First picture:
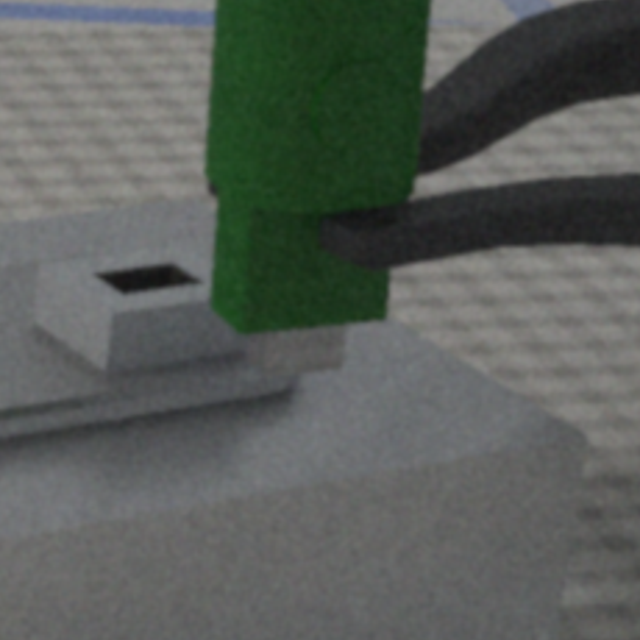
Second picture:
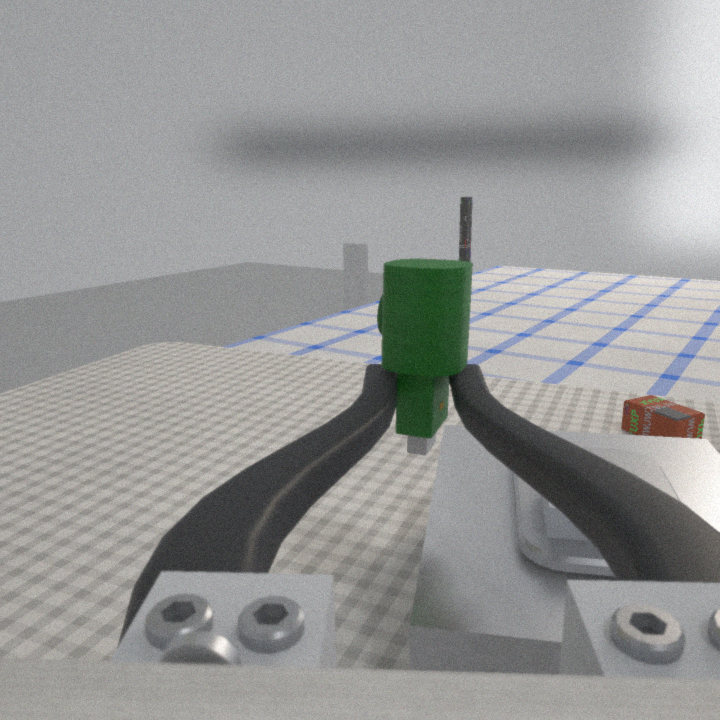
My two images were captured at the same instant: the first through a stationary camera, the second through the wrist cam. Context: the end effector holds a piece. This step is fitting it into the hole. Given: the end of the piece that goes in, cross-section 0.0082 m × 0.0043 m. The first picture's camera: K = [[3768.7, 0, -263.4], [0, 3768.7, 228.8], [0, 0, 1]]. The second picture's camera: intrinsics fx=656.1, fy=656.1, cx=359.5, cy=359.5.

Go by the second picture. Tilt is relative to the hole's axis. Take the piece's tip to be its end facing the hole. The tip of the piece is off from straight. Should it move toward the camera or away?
away

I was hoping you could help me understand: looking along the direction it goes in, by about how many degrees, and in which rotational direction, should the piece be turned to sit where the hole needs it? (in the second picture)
9.9° counterclockwise

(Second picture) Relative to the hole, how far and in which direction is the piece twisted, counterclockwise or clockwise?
It's twisted 9.9° clockwise.

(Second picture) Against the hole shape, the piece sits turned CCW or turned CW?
CW

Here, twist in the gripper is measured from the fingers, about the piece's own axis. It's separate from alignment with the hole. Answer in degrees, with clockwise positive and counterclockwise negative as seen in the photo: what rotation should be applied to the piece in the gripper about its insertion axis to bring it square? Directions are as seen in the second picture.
-17.0°

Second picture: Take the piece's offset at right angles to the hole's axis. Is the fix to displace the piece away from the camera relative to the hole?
No

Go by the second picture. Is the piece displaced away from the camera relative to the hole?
Yes

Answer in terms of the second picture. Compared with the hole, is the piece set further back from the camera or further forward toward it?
Further back

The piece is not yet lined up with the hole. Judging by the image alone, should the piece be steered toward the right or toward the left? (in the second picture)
Toward the right

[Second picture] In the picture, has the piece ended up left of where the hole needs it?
Yes
